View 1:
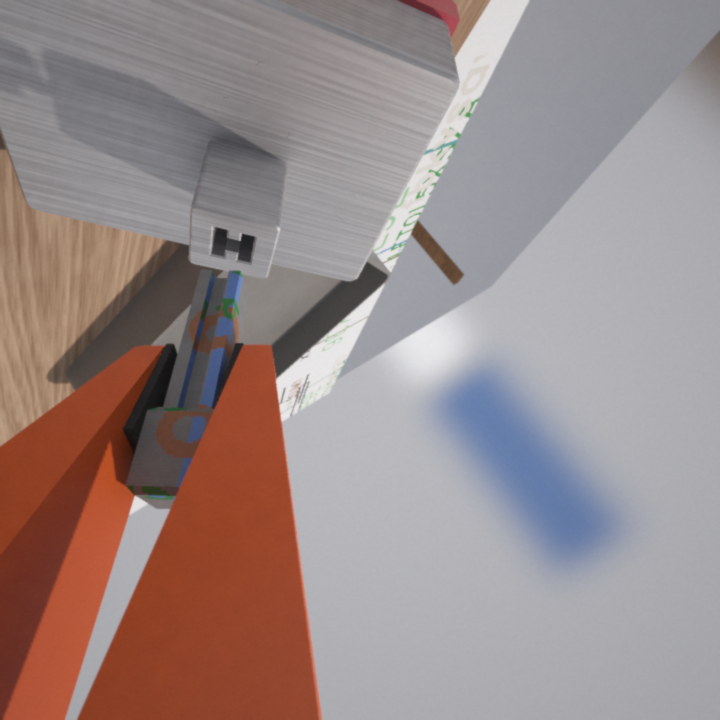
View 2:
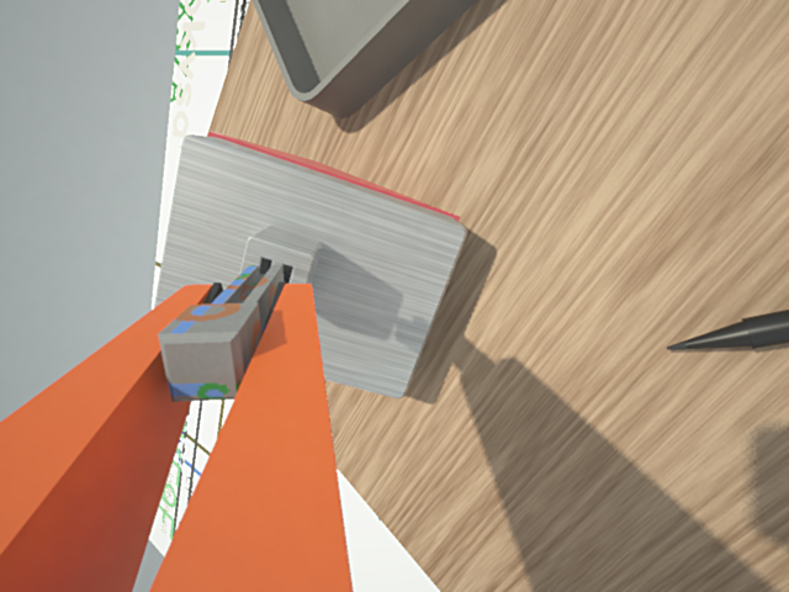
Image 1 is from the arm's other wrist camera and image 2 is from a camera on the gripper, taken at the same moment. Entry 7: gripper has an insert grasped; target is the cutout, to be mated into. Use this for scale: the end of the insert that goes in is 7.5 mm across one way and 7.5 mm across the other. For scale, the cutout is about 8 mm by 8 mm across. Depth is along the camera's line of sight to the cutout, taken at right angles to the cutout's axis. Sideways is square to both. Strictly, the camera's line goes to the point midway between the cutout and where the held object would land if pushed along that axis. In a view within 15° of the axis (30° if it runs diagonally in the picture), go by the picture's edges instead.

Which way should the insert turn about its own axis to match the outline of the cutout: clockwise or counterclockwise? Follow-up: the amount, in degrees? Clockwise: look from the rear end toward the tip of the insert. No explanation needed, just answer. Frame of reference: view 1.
clockwise, 19°
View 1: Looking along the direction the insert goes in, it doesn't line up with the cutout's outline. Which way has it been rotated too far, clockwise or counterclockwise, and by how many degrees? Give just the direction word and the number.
counterclockwise 19
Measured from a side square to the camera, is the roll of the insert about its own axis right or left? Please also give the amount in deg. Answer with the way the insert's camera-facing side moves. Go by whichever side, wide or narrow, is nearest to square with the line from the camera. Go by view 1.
left, 21°
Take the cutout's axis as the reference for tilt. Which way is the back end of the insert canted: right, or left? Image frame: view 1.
It's canted left.
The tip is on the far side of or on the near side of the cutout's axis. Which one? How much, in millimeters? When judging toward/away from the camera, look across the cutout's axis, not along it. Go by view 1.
far side, 1.5 mm
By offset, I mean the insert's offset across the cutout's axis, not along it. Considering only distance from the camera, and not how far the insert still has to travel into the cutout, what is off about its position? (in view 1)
It is too far from the camera
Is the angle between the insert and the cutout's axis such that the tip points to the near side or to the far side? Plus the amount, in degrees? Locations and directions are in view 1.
0°
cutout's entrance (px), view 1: [232, 246]
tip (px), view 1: [225, 282]
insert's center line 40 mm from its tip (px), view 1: [178, 487]
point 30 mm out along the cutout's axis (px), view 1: [207, 378]
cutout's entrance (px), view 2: [273, 277]
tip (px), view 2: [267, 280]
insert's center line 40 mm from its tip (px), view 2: [207, 363]
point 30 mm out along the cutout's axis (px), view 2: [236, 321]
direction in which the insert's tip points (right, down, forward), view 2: [-0.08, -0.33, 0.94]
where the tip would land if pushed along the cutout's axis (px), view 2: [275, 271]
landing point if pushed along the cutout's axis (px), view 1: [231, 251]
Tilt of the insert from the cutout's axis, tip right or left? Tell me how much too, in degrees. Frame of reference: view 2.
left, 1°
